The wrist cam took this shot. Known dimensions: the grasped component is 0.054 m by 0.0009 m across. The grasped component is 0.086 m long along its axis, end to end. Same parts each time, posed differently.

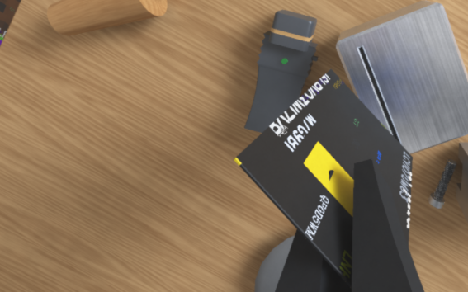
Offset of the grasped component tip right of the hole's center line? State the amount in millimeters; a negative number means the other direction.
-5

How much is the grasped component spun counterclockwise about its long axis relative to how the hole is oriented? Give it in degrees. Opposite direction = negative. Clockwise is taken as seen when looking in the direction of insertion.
22

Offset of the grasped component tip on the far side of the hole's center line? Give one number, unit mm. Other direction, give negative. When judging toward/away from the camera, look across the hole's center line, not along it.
0

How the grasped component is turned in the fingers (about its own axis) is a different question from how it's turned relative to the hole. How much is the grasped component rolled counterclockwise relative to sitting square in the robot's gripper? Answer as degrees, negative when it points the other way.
22
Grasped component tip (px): [371, 113]
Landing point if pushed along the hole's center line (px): [369, 100]

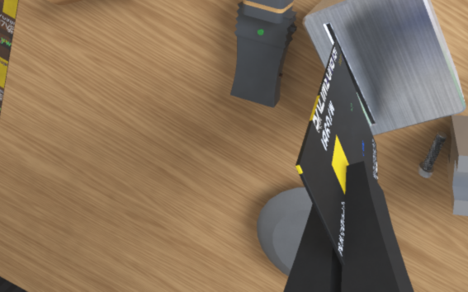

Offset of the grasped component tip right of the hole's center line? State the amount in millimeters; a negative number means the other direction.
5

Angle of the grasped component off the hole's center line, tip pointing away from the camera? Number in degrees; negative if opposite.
5

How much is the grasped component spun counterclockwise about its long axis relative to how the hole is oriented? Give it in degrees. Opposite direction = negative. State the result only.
-4

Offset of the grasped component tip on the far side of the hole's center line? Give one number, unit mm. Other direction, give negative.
2

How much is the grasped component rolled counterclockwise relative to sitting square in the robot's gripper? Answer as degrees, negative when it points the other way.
-3
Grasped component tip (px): [356, 94]
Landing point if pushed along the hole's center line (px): [359, 84]
